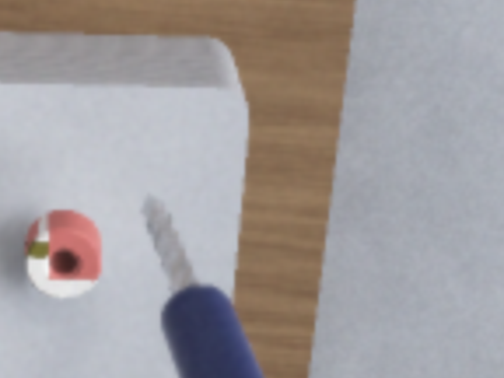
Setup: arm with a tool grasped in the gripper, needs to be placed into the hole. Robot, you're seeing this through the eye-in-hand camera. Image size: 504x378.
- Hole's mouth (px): (63, 264)
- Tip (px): (148, 193)
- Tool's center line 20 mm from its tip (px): (182, 279)
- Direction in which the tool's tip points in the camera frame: [-0.12, -0.56, 0.82]
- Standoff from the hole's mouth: 6 mm
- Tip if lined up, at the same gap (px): (62, 286)
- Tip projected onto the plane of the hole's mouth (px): (146, 173)
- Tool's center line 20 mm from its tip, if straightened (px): (156, 270)
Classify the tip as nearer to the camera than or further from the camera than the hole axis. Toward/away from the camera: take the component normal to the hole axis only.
Nearer
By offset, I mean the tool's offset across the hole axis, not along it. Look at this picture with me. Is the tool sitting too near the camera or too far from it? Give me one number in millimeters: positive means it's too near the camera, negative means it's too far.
+11 mm
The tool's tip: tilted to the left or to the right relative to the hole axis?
Left
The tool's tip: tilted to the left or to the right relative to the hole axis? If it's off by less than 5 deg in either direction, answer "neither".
Left
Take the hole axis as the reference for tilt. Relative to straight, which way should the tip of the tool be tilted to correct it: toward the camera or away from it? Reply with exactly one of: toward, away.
away
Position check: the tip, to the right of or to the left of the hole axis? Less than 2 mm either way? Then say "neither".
Right
